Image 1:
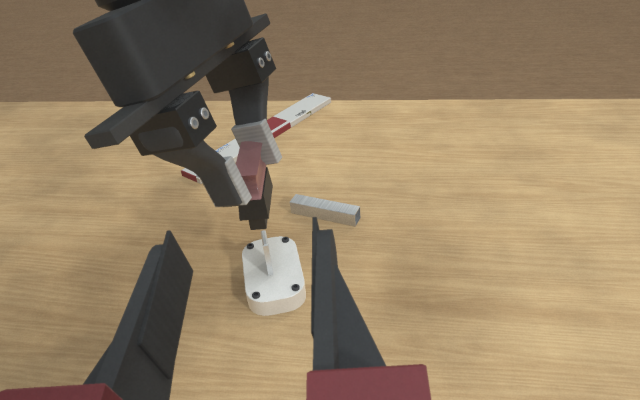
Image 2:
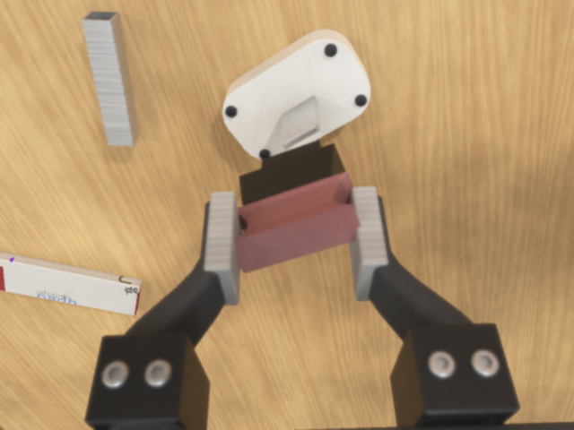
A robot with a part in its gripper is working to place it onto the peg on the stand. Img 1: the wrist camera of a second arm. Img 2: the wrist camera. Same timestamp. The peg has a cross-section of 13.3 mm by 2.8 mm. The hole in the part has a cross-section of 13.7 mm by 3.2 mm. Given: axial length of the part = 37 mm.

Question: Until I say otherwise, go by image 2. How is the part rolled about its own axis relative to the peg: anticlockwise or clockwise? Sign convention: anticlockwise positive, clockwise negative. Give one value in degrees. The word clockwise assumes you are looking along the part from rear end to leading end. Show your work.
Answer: Across its leading end, its midline runs from (266, 169) to (324, 150)
Matched to the peg, that would run from (269, 174) to (321, 145)
So it's rolled about 10° clockwise
=> -10
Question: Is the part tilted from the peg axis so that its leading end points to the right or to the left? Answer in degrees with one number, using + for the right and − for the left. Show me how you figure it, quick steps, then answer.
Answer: Leading end at (294, 160)
30 mm back along its center line: (294, 221)
If it were straight, that would be at (294, 221)
The difference has a component of 0.0 px to the right
At about 3.89 px/mm, that's 0.0 / 3.89 = 0.0 mm
Its rear end leans asin(0.0 / 30) = 0° that way
=> 0
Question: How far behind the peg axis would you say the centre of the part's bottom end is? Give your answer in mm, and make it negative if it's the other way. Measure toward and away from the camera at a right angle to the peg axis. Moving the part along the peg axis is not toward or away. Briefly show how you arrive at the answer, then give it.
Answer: Image 2: leading end at (294, 160), peg at (300, 138)
Image 1: leading end at (260, 218), peg at (264, 237)
Let g be the gap along the axis, d the offset away from image 2's camera, and s the offset to the right in image 2
s ≈ -1.8 mm
In image 2 it looks 6.6 mm out along the axis: 0.49 g + 0.87 d + 0.01 s = 6.6
In image 1 it looks 9.9 mm out along the axis: 0.78 g + 0.34 d - 0.52 s = 9.9
Solving: g = 10.8 mm, d = 1.5 mm
=> 1.5
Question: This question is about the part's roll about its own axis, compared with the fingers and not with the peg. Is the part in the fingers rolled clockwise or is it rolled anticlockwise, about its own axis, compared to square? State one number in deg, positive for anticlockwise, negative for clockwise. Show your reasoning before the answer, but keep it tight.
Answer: Across its leading end, its midline runs from (266, 169) to (324, 150)
Square in the fingers, that would run from (264, 160) to (325, 159)
So it's rolled about 21° anticlockwise
=> 21
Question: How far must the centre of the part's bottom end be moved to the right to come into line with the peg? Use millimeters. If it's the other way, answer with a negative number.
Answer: 1.8
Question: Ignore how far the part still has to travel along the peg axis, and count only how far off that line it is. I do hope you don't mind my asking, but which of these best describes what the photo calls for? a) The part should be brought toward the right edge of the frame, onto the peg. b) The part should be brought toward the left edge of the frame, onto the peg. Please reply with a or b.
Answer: a
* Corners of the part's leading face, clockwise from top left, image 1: (253, 208), (269, 207), (266, 229), (250, 230)
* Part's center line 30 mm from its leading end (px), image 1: (250, 170)
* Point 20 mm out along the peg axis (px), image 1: (258, 207)
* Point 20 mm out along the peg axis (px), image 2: (301, 172)
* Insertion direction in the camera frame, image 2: [0.01, -0.62, 0.79]
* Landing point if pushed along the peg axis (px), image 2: (294, 142)
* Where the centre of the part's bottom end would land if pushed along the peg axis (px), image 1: (263, 234)
